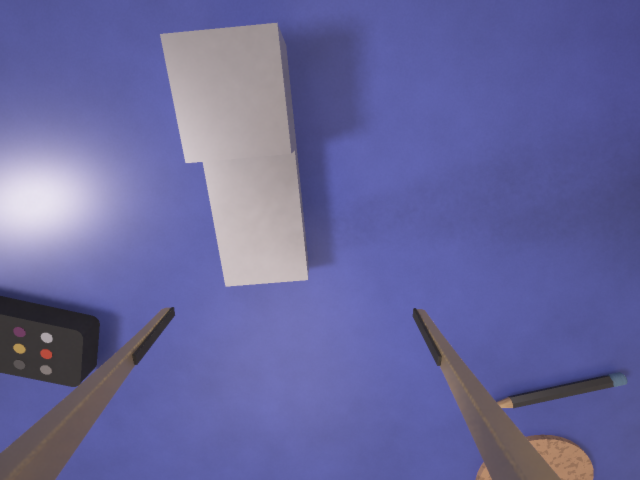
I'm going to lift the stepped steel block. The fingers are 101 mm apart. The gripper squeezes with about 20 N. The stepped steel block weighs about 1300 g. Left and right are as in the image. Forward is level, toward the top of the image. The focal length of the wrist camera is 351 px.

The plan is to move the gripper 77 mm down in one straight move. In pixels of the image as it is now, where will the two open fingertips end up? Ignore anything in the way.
(222, 250) and (381, 251)

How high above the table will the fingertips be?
-7 mm

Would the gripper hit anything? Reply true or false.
true

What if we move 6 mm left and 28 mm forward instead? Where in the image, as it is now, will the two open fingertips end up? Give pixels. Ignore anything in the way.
(151, 247) and (403, 249)
